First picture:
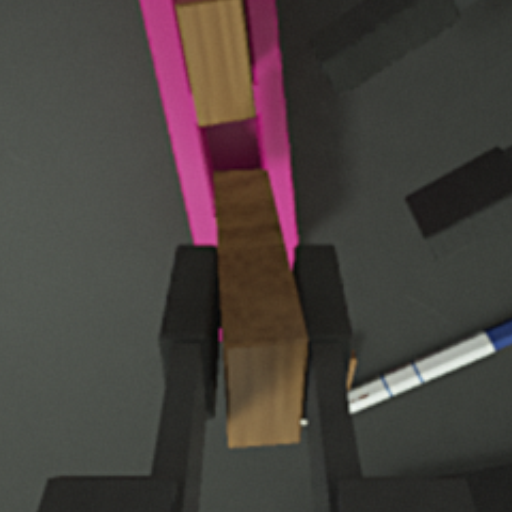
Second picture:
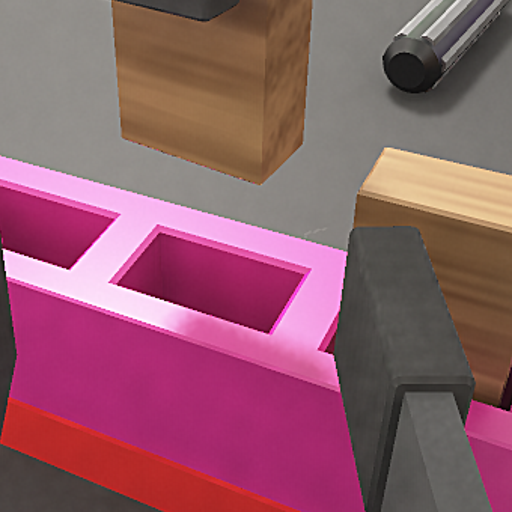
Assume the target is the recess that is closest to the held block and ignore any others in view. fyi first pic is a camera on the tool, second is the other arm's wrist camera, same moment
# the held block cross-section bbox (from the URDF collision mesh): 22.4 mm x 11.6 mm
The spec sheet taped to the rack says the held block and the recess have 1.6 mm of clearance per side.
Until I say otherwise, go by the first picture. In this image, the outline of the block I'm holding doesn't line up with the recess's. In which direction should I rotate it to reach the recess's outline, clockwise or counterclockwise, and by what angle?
Counterclockwise, 6.8°.
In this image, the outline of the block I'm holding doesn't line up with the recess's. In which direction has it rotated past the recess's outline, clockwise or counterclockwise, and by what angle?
Clockwise, 6.8°.
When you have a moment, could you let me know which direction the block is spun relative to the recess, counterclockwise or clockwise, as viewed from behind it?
Clockwise
